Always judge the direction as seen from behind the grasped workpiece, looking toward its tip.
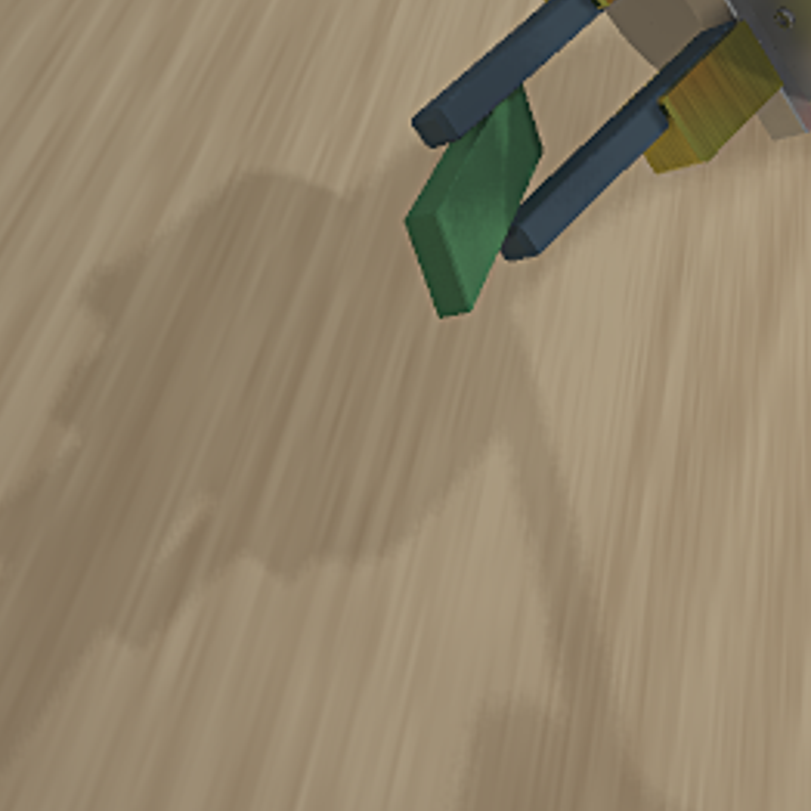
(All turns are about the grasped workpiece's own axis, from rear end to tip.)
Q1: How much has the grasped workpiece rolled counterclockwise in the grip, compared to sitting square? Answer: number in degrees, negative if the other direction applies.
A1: 16.4

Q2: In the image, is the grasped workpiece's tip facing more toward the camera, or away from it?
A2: toward
